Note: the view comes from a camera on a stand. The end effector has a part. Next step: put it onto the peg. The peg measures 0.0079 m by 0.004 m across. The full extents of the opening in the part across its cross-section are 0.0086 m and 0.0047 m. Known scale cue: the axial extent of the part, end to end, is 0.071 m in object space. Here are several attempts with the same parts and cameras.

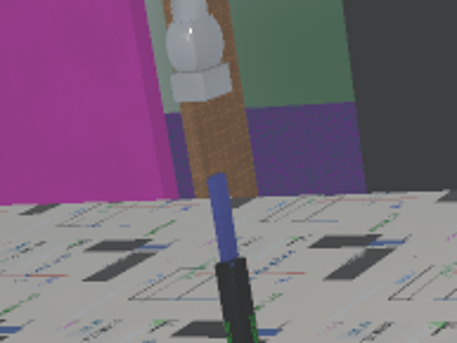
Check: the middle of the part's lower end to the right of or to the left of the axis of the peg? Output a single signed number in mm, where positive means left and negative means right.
0

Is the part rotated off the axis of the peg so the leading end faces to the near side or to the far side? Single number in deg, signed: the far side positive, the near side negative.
-0.1
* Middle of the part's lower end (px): (203,96)
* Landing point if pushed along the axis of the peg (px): (216,174)
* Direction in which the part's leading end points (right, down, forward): [0.14, 0.90, 0.41]

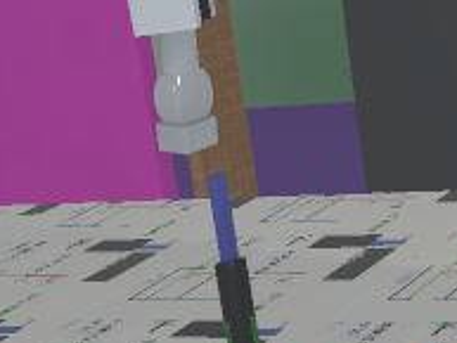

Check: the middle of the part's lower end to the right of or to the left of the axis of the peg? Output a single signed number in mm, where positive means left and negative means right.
9

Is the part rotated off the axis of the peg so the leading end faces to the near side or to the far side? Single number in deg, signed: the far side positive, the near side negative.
4.3
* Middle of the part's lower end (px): (188,146)
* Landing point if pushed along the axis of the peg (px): (193,177)
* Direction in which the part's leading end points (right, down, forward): [0.06, 0.87, 0.48]

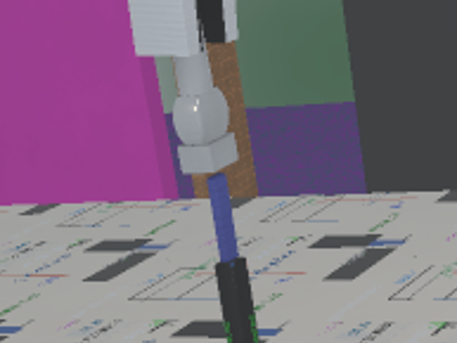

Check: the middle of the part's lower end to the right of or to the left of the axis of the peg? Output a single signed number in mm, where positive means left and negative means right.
2

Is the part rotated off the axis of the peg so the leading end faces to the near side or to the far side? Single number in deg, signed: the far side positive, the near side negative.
1.5
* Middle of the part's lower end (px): (210,166)
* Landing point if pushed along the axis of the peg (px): (212,176)
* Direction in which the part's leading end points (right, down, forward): [0.16, 0.88, 0.44]

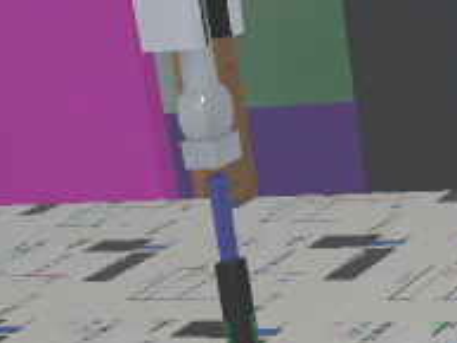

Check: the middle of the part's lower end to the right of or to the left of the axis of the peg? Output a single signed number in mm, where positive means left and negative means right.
0

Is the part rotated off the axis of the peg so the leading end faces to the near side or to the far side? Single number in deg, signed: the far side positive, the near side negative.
0.0
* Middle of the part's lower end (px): (214,163)
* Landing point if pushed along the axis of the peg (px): (215,174)
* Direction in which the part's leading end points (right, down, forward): [0.14, 0.90, 0.42]

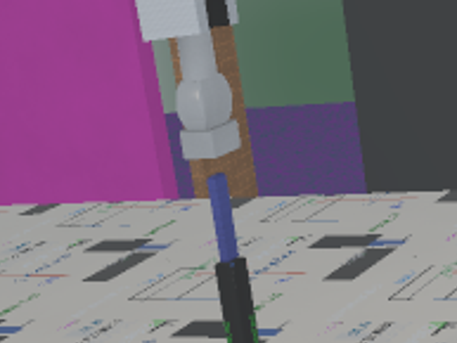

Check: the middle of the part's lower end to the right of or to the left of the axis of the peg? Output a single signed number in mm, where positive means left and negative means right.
0

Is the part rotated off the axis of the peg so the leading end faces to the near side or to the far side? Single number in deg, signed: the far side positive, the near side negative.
0.1
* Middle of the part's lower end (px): (212,153)
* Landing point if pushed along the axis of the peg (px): (216,174)
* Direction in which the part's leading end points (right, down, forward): [0.14, 0.90, 0.42]

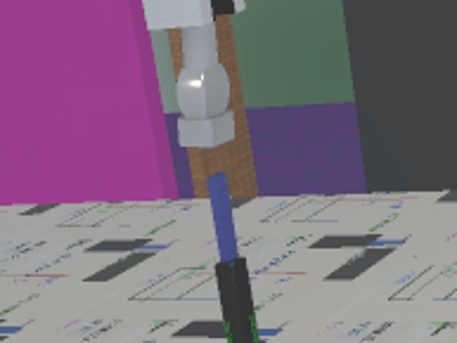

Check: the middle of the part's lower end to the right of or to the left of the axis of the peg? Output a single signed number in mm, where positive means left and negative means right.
1

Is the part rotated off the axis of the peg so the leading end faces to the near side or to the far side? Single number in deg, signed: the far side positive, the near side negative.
0.7
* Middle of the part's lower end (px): (207,142)
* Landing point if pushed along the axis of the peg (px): (212,173)
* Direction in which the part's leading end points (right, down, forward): [0.06, 0.90, 0.43]

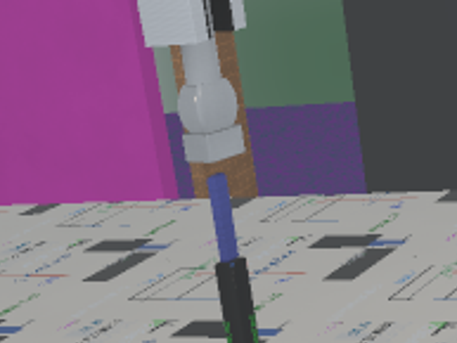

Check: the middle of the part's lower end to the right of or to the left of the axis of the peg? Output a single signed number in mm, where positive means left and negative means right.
-1

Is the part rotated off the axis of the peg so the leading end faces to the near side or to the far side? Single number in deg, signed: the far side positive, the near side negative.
-0.4
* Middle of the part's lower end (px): (215,156)
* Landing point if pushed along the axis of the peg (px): (218,170)
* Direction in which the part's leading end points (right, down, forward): [0.14, 0.90, 0.41]

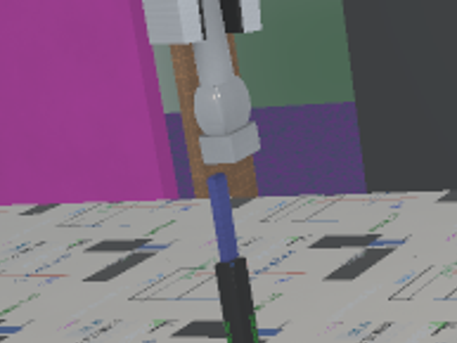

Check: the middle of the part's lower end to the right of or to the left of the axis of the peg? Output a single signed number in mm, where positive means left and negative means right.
-7

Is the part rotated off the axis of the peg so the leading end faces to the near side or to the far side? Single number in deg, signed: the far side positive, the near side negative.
2.1
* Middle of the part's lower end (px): (232,156)
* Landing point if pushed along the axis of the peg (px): (235,173)
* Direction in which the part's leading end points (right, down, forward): [0.18, 0.88, 0.45]
